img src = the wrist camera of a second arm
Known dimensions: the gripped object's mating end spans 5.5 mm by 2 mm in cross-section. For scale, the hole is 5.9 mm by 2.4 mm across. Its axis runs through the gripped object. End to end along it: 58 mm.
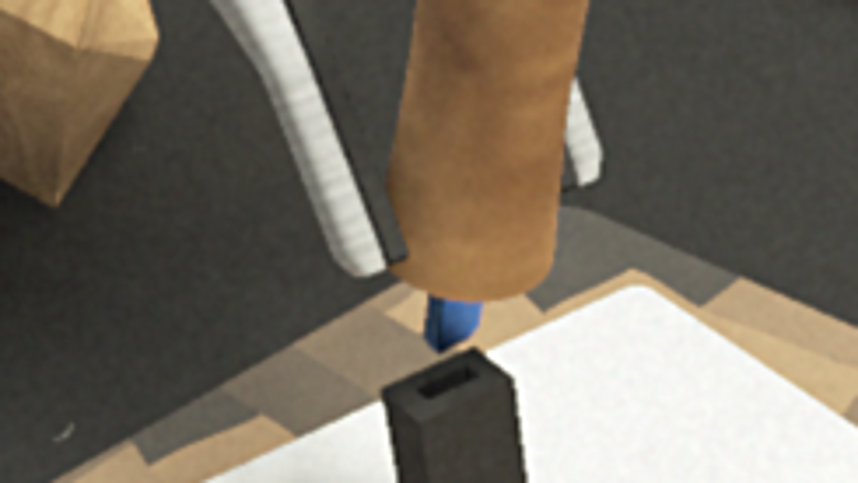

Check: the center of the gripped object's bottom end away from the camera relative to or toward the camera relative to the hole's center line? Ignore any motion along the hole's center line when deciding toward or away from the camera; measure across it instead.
Away

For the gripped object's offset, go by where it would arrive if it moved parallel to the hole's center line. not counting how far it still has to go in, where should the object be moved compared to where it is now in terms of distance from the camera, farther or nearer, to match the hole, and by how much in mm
nearer, 3.4 mm

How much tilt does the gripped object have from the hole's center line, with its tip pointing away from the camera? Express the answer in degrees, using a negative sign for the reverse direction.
9

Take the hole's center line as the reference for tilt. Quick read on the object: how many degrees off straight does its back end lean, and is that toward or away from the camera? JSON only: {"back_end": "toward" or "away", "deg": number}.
{"back_end": "toward", "deg": 9}
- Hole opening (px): (447, 382)
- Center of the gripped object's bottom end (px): (449, 342)
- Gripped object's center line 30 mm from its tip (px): (490, 74)
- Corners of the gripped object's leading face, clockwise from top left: (428, 346), (459, 330), (470, 339), (438, 355)
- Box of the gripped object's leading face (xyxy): [428, 330, 470, 355]
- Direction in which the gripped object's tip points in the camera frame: [-0.21, 0.70, 0.68]
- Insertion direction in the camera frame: [0.04, 0.79, 0.62]
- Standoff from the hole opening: 2.1 mm
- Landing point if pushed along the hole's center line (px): (451, 361)
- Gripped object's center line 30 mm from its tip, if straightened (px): (404, 49)
